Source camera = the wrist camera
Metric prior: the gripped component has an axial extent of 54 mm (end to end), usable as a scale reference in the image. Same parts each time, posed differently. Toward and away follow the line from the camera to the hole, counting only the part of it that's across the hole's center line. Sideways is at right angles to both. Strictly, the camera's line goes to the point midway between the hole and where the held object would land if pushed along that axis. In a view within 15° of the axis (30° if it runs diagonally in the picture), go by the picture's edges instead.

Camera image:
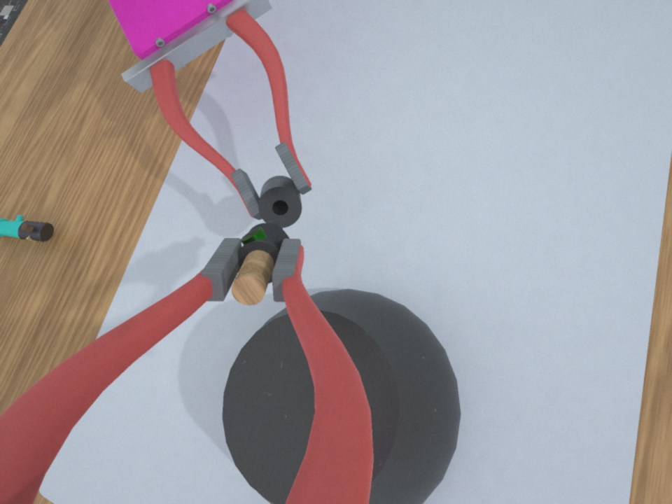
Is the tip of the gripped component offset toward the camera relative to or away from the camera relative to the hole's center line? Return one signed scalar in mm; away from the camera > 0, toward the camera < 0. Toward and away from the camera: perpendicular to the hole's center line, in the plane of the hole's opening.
0
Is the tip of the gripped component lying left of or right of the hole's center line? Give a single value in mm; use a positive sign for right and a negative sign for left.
-2
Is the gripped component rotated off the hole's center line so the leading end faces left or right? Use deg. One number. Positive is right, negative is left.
+7
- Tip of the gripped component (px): [274, 227]
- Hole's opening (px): [280, 207]
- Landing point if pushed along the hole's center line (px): [275, 206]

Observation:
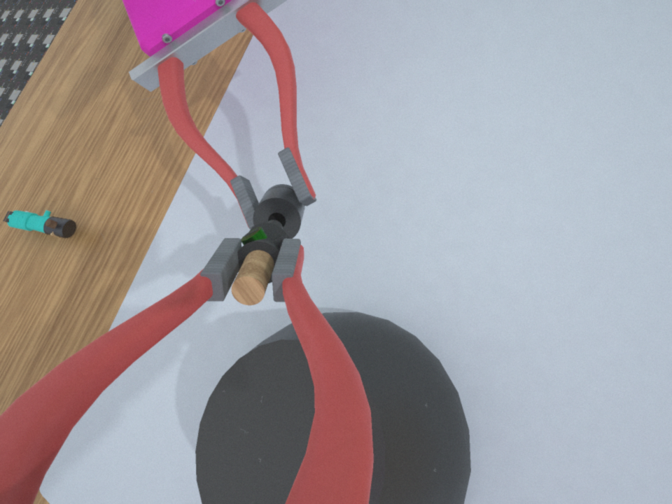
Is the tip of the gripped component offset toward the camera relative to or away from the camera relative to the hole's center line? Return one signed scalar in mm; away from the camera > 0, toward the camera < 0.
0
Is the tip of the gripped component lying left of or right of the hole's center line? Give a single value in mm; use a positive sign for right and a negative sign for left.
0
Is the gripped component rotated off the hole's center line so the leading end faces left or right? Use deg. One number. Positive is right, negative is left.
0
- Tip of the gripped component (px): [274, 227]
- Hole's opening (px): [277, 220]
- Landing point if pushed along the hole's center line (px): [277, 220]

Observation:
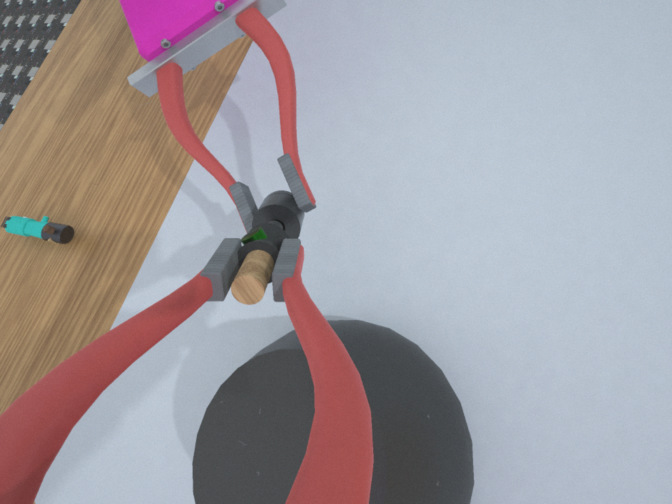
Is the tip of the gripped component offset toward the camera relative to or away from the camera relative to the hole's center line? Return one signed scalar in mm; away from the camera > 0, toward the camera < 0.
-1
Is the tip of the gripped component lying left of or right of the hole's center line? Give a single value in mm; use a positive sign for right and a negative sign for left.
-1
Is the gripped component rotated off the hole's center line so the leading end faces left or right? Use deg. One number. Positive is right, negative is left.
0
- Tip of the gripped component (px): [274, 228]
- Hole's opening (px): [276, 227]
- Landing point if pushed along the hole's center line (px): [276, 224]
